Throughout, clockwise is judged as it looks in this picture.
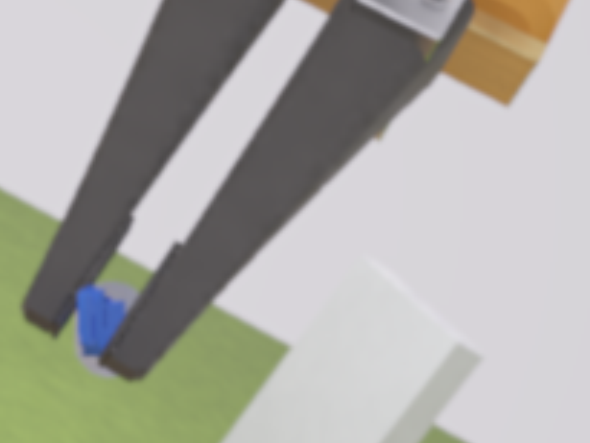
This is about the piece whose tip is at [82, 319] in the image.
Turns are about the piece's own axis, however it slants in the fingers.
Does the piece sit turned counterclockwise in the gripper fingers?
yes

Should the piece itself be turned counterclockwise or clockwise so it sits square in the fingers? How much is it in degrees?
32° clockwise
